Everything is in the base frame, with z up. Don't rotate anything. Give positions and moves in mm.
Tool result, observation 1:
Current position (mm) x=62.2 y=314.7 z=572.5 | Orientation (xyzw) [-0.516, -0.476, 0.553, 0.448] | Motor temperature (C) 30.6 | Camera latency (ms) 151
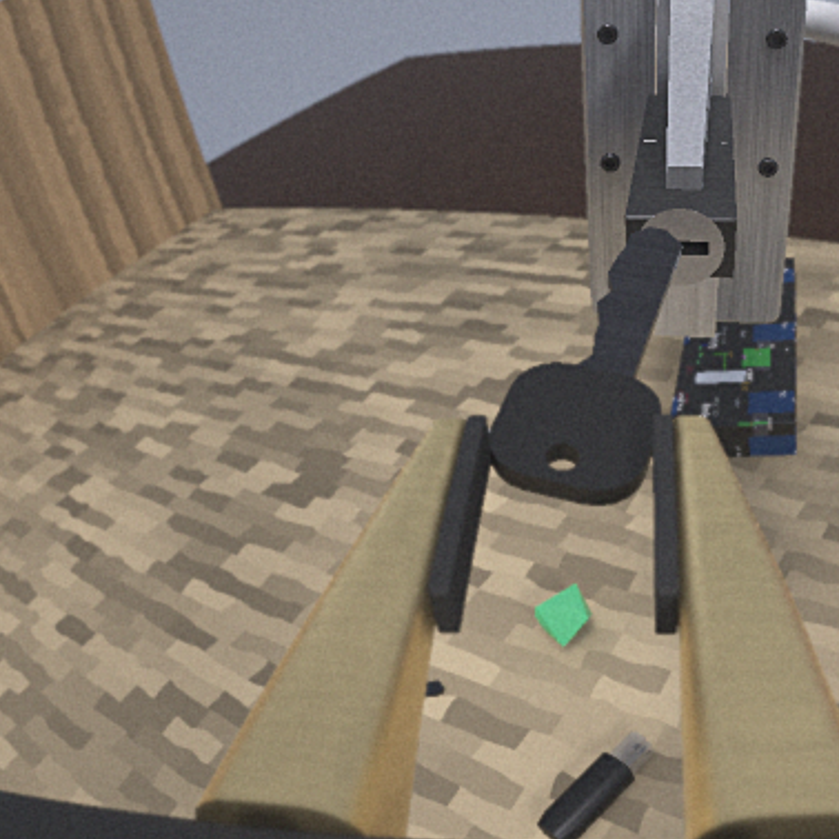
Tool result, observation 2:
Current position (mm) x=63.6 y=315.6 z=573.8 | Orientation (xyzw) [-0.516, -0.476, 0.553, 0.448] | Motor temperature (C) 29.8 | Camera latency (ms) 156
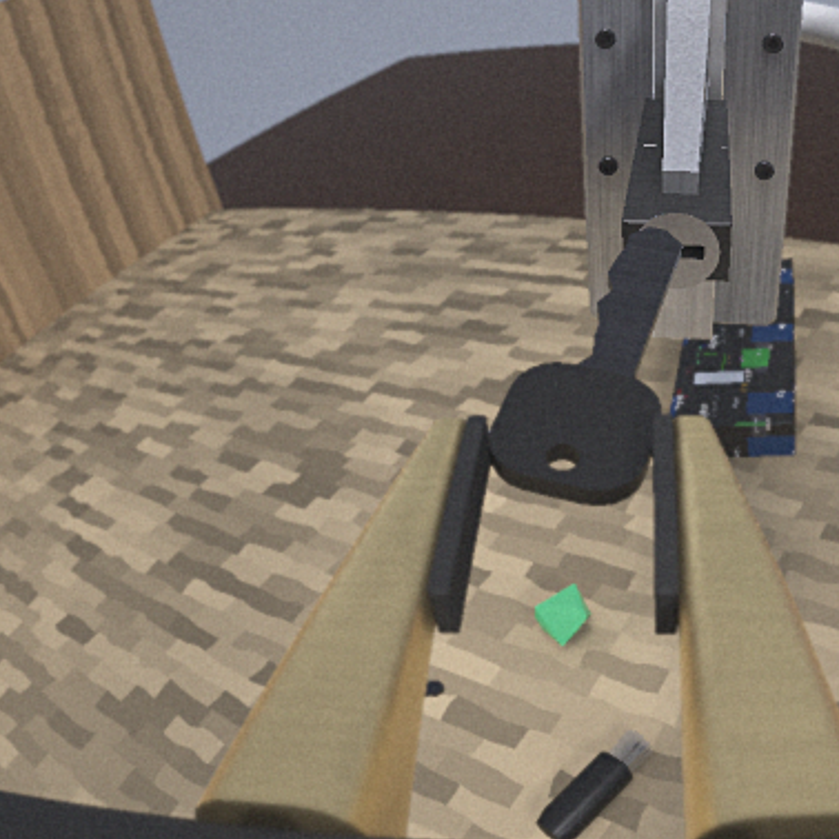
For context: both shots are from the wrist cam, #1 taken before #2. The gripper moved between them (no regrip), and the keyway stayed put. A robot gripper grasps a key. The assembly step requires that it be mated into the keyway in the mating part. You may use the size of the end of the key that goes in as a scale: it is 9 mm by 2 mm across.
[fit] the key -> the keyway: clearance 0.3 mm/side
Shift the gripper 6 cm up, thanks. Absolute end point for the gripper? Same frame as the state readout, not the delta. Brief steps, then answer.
Now at x=63.6 y=315.6 z=573.8
Move by x=0.0 y=0.0 z=60.0
x: 63.6 + 0.0 = 63.6
y: 315.6 + 0.0 = 315.6
z: 573.8 + 60.0 = 633.8
Answer: x=63.6 y=315.6 z=633.8
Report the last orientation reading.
[-0.516, -0.476, 0.553, 0.448]
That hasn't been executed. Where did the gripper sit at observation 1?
x=62.2 y=314.7 z=572.5
